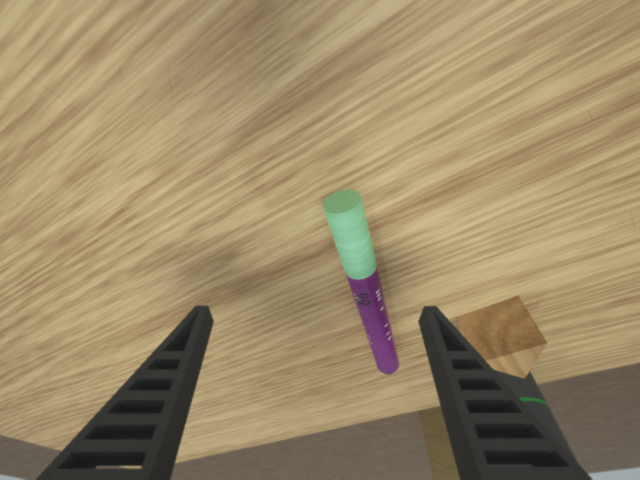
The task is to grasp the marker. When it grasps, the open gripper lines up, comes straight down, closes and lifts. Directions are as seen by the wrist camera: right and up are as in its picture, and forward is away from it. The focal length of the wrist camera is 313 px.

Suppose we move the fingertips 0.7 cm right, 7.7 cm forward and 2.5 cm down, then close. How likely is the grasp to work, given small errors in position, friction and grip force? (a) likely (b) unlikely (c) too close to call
c

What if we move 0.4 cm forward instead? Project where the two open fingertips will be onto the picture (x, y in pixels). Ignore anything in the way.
(214, 310) and (417, 311)

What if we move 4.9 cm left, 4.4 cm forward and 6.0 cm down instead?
(139, 417) and (288, 417)

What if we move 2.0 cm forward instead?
(228, 301) and (405, 302)

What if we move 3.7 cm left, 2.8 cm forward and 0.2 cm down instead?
(147, 303) and (314, 304)

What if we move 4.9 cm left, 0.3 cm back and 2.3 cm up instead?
(60, 246) and (276, 247)

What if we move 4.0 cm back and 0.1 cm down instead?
(143, 366) and (482, 365)

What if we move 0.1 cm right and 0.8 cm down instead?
(214, 337) and (424, 337)
